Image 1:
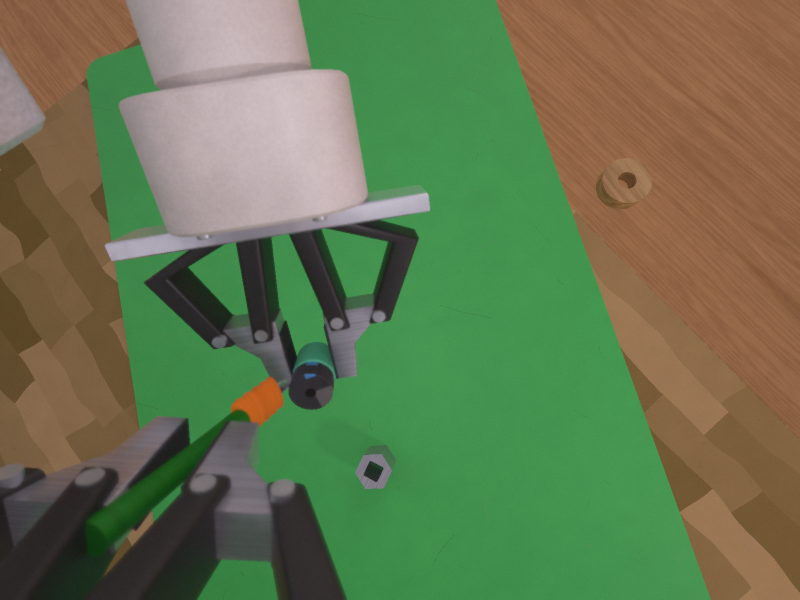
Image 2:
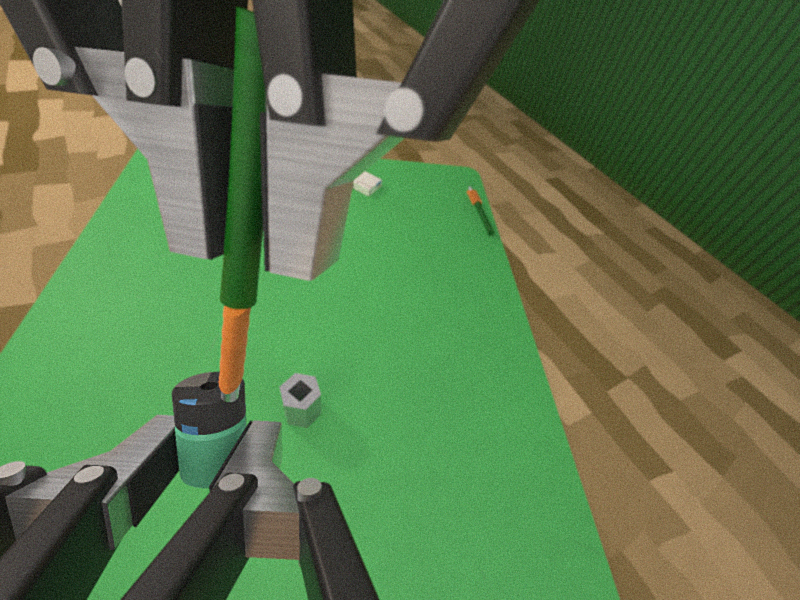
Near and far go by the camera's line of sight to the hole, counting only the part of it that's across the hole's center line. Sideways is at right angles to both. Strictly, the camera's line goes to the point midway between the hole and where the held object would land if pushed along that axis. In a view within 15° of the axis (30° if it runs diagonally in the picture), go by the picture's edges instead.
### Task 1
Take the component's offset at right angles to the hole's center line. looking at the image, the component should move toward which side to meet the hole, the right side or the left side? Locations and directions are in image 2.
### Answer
the left side
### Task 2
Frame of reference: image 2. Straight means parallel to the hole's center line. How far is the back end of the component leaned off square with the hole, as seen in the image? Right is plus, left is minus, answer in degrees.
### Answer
4.7°
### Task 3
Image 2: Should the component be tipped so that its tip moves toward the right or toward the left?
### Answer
Its tip should move toward the right.
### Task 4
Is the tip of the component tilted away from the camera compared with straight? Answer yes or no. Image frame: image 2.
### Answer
yes
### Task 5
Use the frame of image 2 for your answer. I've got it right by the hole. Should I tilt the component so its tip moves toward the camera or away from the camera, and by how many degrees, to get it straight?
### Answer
Tip toward the camera, 20.7°
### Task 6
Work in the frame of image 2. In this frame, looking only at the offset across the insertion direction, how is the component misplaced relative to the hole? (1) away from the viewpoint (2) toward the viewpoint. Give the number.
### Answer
2
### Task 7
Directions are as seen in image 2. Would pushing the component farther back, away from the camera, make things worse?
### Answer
No
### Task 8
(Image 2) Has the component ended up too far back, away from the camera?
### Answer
No
